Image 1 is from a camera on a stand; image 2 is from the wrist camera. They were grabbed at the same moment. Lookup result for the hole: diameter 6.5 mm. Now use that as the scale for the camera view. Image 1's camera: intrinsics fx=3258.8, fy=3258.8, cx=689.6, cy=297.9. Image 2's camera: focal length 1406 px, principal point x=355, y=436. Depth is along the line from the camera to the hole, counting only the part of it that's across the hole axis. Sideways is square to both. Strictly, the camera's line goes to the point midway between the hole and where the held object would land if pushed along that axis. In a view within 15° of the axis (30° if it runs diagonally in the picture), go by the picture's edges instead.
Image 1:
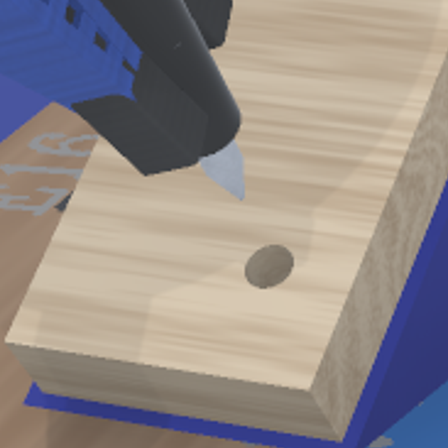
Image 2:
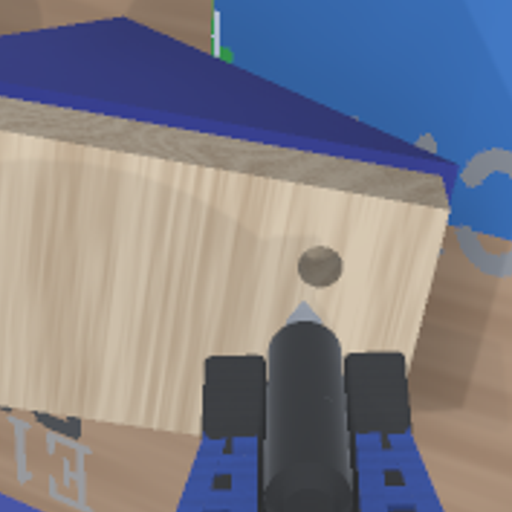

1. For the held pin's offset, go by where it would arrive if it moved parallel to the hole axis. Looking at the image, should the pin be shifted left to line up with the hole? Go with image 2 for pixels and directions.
No
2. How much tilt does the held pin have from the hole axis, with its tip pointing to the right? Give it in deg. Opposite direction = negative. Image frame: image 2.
0
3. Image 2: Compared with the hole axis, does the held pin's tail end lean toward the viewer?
Yes
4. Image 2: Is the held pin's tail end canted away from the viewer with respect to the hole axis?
No
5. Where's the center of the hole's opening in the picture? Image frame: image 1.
x=269, y=266
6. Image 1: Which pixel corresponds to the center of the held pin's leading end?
x=241, y=197
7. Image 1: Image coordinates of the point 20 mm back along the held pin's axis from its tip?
x=191, y=103
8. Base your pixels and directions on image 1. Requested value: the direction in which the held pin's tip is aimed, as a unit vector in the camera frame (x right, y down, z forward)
[0.19, 0.53, 0.83]
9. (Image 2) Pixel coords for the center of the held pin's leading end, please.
x=303, y=303
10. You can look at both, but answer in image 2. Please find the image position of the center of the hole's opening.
x=320, y=267
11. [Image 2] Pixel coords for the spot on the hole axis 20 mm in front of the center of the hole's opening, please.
x=323, y=333
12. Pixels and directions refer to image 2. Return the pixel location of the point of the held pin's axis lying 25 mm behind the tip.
x=305, y=389
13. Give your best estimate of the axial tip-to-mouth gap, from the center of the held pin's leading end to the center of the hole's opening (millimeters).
11.7
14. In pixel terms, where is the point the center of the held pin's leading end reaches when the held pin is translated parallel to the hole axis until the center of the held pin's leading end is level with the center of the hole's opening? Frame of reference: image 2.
x=302, y=266
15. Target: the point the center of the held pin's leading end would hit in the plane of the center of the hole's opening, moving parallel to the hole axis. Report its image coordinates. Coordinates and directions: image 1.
x=273, y=249
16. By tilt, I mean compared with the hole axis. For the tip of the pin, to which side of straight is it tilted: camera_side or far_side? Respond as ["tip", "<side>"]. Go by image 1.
["tip", "far_side"]
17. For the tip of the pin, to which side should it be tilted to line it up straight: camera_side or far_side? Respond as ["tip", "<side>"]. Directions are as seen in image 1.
["tip", "camera_side"]
